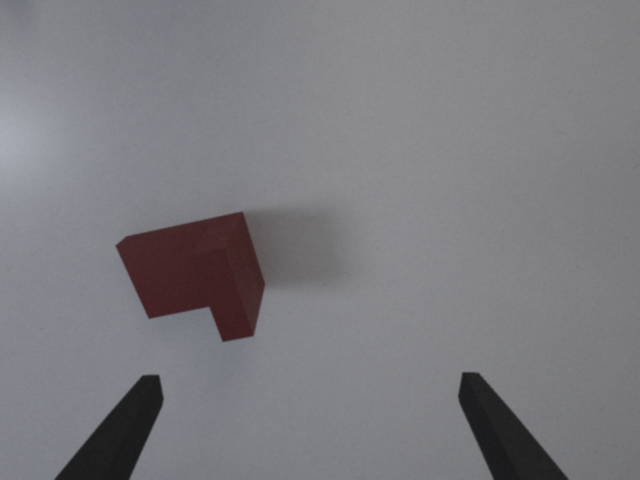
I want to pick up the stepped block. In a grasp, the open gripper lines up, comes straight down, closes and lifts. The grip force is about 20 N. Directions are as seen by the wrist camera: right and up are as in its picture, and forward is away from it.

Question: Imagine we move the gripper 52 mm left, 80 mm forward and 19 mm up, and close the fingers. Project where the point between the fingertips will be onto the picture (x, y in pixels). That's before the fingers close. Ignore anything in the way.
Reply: (218, 293)

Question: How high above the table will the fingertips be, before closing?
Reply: 63 mm

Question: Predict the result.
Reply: The fingers miss it, and close on air.
